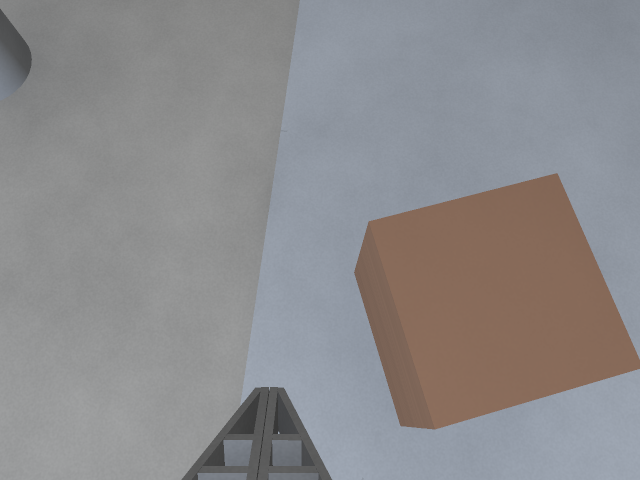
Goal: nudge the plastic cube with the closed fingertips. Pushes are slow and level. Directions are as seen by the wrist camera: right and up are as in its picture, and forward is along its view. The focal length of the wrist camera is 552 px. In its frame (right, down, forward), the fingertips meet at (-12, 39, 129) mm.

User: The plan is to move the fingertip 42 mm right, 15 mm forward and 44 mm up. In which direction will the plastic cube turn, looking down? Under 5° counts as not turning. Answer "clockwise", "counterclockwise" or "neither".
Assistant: clockwise

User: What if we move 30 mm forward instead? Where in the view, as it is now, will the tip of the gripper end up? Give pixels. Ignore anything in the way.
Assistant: (279, 374)

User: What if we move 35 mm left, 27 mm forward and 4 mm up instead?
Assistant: (156, 362)
